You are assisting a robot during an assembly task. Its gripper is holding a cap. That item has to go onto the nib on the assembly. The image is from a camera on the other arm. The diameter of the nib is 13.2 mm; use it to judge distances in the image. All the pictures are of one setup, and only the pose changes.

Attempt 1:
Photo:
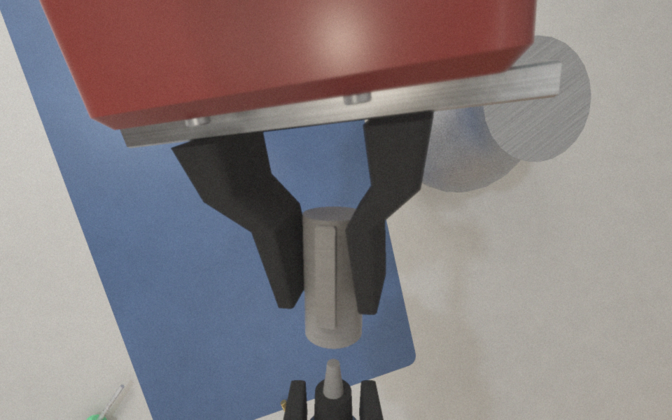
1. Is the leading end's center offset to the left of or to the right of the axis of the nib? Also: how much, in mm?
right, 0.1 mm

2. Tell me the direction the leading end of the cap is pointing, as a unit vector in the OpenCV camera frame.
[0.00, 0.97, 0.22]

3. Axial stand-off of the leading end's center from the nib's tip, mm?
11.3 mm

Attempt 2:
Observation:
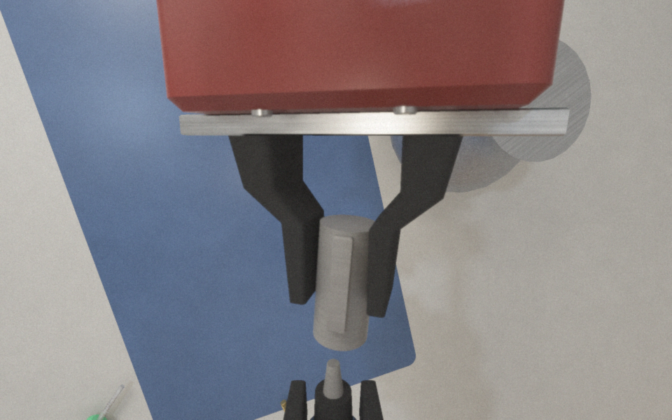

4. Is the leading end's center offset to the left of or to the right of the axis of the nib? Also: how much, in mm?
right, 2.1 mm

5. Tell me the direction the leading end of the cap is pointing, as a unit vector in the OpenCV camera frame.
[-0.07, 0.97, 0.24]

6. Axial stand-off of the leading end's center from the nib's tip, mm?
7.7 mm

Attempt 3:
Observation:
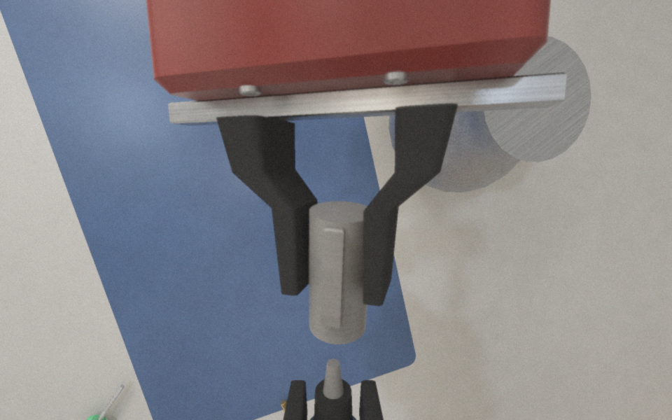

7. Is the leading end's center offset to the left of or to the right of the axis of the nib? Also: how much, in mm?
right, 1.2 mm

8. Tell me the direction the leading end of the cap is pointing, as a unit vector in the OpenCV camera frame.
[-0.03, 0.94, 0.33]

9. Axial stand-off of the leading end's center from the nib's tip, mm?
12.9 mm

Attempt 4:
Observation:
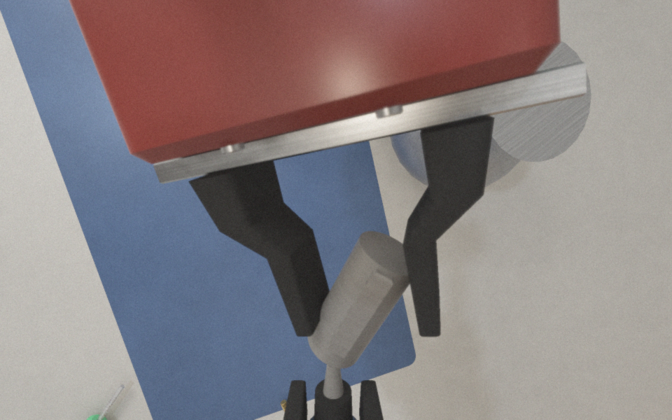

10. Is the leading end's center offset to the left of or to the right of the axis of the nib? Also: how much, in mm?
right, 0.1 mm

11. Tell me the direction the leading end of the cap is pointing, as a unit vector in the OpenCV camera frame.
[-0.39, 0.82, 0.43]

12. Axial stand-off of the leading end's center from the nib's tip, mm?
7.1 mm

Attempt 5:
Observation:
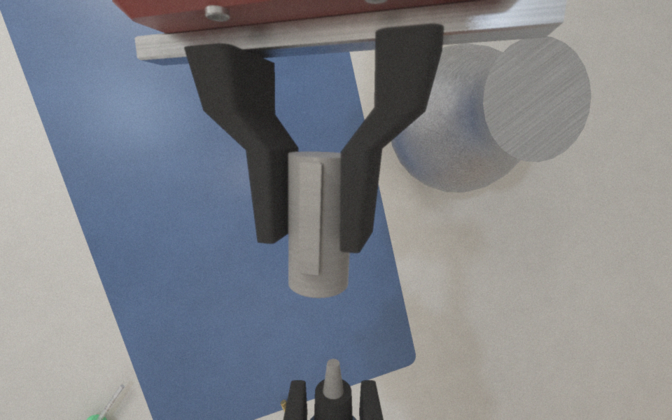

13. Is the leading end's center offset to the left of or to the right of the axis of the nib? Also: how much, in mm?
left, 4.4 mm

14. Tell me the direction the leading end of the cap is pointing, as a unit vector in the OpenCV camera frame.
[-0.04, 0.97, 0.25]

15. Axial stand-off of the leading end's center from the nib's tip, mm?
27.8 mm

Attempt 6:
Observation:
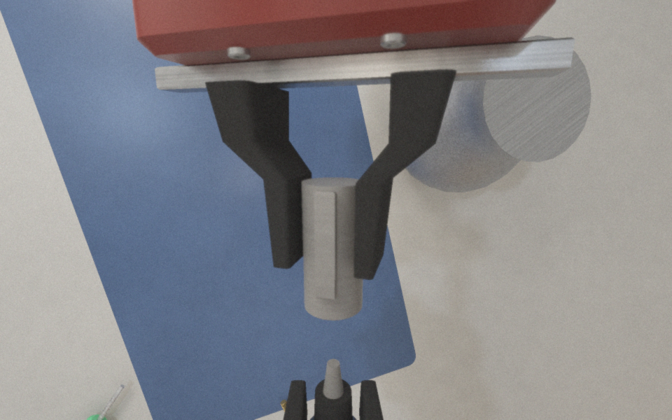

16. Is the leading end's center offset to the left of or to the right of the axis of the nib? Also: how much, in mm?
0.0 mm

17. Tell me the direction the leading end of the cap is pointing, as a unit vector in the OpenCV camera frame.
[0.00, 0.97, 0.23]

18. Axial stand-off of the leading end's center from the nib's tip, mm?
20.3 mm

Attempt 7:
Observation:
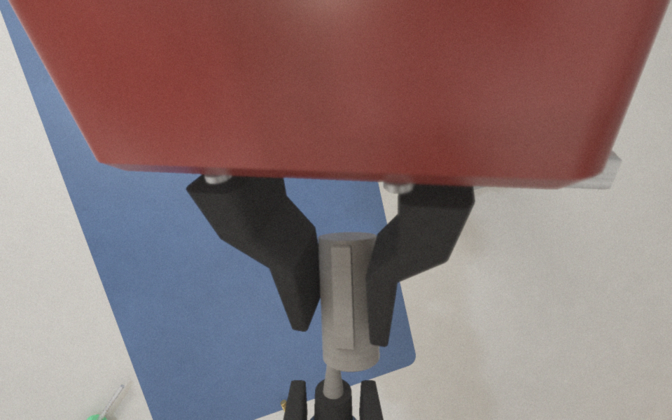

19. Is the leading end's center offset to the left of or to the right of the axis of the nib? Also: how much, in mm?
right, 5.5 mm

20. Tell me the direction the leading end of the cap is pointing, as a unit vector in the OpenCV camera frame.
[0.04, 1.00, 0.06]

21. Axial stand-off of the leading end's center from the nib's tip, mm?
3.7 mm

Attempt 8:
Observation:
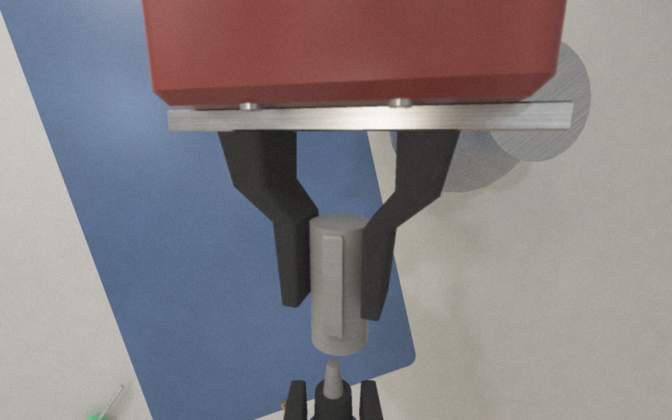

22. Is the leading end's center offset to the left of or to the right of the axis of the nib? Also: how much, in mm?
right, 1.9 mm

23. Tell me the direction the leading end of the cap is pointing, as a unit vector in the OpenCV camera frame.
[0.00, 0.97, 0.23]

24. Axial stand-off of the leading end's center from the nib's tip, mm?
8.8 mm
